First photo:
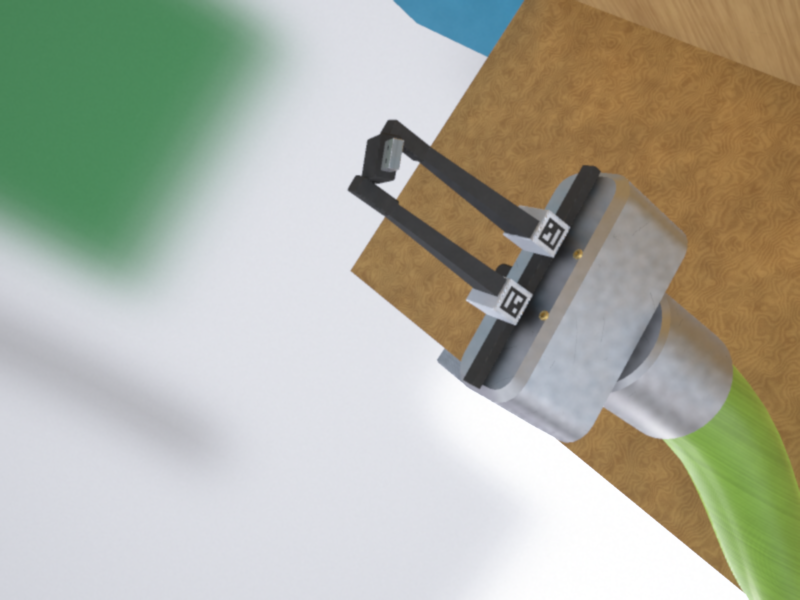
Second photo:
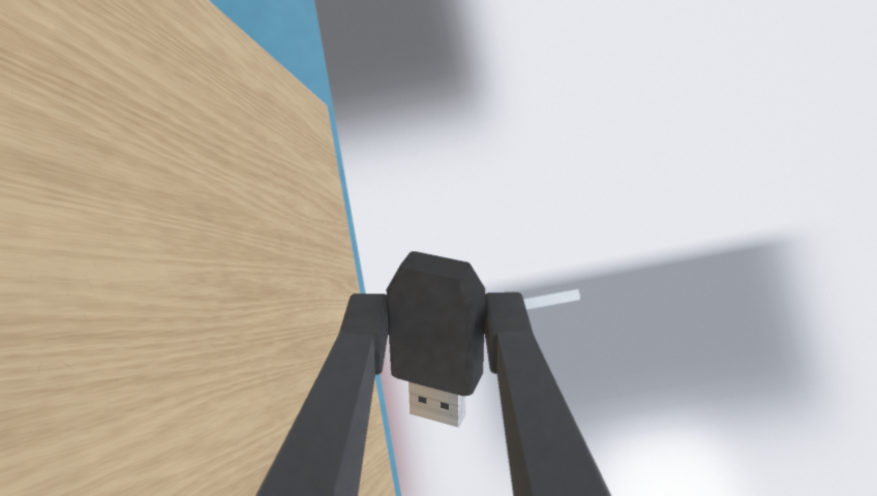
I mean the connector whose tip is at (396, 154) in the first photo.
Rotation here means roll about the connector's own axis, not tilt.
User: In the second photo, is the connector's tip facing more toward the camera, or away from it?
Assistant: Away
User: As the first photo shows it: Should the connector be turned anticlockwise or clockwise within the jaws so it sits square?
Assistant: Clockwise
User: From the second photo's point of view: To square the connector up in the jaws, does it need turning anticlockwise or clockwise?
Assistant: Anticlockwise
